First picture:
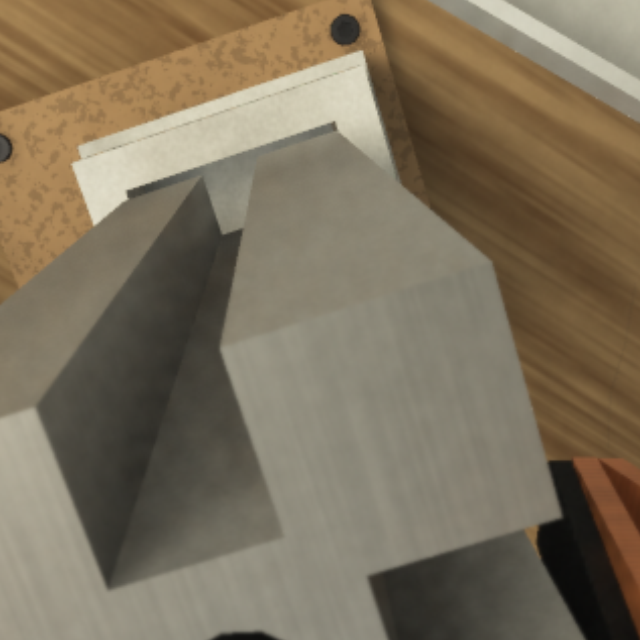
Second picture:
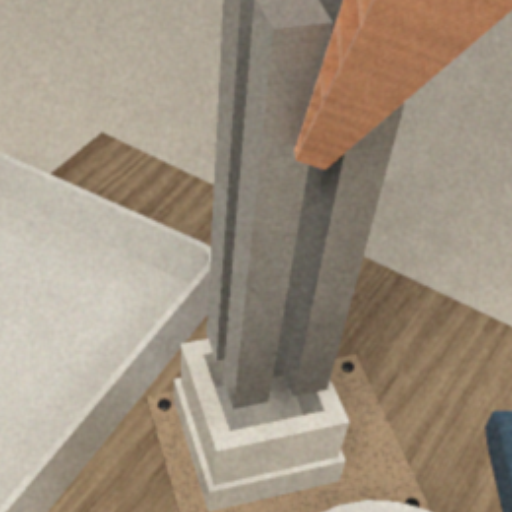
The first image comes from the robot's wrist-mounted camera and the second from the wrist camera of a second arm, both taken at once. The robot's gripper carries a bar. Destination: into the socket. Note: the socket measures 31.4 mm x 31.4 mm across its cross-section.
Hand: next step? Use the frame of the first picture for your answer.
It's lined up and straight, so slide it straight in.

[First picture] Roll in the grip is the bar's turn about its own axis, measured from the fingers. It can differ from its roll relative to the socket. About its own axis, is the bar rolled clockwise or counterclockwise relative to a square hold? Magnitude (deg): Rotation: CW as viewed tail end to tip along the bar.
18° counterclockwise

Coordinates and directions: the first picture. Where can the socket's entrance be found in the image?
(263,261)

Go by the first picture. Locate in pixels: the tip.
(264,272)

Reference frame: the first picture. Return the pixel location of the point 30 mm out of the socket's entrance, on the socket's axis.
(261,297)

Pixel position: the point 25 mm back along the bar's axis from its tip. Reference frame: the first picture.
(263,306)

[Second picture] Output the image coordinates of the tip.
(265,361)

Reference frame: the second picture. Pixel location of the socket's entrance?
(262,382)

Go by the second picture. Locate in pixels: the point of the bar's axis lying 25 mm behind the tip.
(274,306)

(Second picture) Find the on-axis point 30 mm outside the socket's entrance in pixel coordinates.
(272,319)

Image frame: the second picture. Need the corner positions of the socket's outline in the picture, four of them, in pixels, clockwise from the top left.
(203,354), (293,336), (325,410), (229,431)

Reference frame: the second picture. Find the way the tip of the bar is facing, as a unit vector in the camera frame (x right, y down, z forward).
[-0.05, 0.54, 0.84]

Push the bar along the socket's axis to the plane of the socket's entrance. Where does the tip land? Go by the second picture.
(262,381)

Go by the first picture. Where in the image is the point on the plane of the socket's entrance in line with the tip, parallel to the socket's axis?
(265,261)
